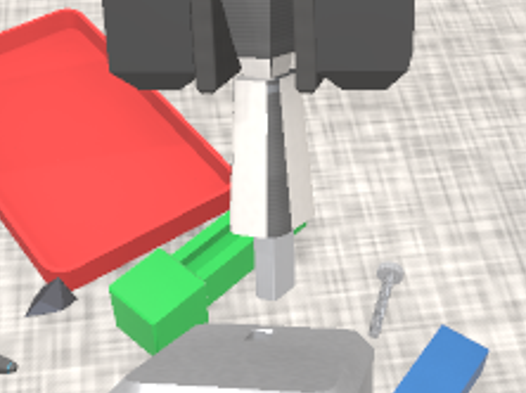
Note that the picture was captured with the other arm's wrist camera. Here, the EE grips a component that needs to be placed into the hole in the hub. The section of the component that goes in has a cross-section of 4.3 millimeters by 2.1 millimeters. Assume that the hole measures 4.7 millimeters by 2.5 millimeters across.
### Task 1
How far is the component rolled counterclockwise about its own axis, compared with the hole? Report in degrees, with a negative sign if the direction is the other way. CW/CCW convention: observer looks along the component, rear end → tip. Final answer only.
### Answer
-18
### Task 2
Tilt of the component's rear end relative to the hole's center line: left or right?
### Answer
left
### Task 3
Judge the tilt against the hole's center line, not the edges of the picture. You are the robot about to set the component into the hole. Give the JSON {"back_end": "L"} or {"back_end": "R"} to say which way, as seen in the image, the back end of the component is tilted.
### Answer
{"back_end": "L"}
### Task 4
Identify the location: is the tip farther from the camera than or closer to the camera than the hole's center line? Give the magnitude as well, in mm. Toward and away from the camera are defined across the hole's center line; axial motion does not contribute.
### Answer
4.6 mm closer
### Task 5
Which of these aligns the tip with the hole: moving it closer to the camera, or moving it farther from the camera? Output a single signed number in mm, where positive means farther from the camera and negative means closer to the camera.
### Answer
+4.6
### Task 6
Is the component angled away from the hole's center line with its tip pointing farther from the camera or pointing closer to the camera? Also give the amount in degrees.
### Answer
14° farther
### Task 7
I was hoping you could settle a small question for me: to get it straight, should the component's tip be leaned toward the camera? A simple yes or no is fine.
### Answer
Yes
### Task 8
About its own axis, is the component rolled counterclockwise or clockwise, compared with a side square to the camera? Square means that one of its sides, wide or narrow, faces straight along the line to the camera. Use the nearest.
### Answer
clockwise
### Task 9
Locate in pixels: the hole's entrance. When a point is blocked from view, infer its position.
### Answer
(259,334)
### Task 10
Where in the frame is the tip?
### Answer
(276,291)
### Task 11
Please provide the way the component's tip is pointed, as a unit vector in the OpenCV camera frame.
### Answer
[0.03, 0.93, 0.36]
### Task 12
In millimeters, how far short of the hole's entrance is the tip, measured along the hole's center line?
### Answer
5.0 mm
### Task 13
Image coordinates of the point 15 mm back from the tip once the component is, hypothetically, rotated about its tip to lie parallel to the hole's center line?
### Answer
(278,127)
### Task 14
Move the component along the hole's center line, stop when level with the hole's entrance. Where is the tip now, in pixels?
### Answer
(275,344)
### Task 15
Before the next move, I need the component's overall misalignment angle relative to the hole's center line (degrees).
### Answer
14
